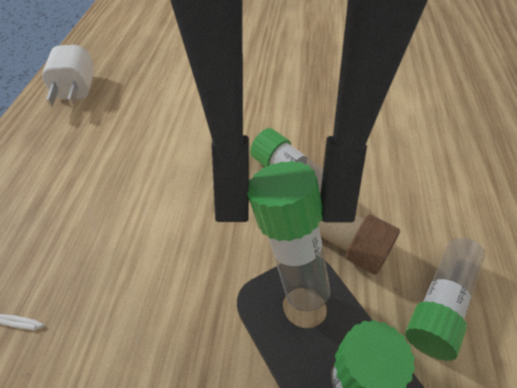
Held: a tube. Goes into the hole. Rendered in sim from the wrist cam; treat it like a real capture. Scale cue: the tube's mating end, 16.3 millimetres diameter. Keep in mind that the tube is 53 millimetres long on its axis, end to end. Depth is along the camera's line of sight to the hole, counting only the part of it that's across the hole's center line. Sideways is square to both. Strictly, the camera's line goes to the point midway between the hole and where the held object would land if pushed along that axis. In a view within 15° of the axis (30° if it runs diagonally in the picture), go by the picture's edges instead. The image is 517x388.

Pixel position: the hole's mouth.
(305, 305)
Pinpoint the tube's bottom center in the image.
(308, 293)
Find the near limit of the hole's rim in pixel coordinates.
(299, 326)
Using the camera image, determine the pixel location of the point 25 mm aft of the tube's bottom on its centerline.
(297, 248)
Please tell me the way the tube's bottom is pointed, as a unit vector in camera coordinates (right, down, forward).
[0.22, 0.75, 0.62]
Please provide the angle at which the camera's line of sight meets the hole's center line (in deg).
23
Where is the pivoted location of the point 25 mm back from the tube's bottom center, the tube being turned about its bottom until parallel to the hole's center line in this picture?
(317, 261)
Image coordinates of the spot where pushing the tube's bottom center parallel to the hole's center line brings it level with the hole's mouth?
(305, 303)
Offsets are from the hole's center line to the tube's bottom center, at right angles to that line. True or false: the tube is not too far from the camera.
False
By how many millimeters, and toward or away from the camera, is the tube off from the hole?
1 mm away from the camera.
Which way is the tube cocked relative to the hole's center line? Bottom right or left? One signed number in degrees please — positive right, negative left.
18
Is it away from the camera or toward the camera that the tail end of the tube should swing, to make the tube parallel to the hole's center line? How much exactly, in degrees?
7° toward
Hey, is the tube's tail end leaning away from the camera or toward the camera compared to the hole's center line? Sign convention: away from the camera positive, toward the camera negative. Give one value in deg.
7
